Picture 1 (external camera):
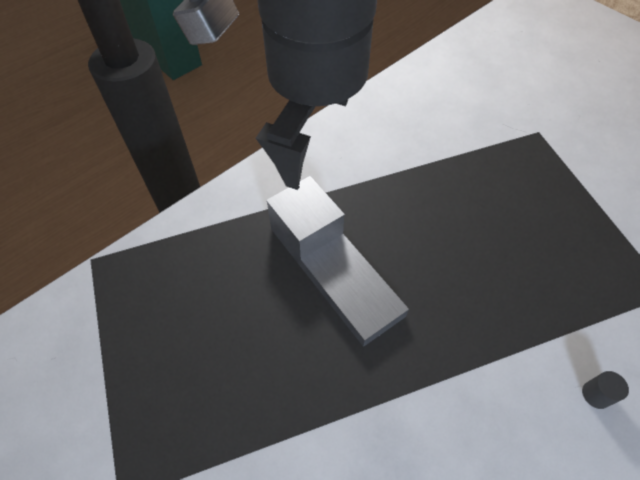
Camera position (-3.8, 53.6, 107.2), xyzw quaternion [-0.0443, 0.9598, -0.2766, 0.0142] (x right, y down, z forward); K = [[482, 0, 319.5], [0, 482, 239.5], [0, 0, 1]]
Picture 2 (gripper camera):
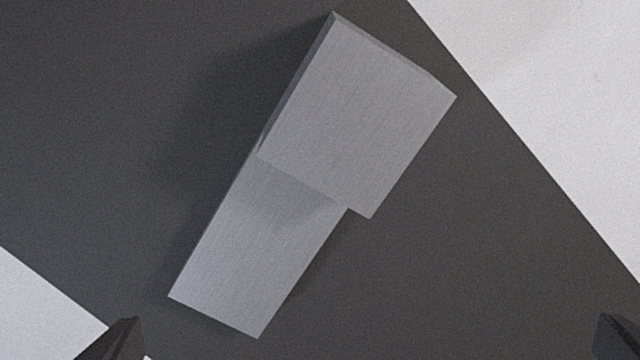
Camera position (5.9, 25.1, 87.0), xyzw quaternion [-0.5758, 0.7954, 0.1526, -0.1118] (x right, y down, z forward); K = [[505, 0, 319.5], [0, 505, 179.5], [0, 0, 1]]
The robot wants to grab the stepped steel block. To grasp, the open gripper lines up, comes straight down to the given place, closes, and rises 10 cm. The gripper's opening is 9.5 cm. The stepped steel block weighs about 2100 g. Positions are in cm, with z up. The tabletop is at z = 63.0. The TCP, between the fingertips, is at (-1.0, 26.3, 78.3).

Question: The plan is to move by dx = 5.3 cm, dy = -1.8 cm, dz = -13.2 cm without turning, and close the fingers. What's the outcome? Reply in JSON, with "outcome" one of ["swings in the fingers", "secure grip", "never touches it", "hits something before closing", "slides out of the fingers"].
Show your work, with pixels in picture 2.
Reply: Open fingertips: (230, 14) and (461, 12)
Their height above the table: 2.1 cm
Way in: clear.
The fingers overlap it by 3.2 cm from their tips.
They meet a corner or a slope.
That's too steep for friction to hold.
Answer: {"outcome": "slides out of the fingers"}
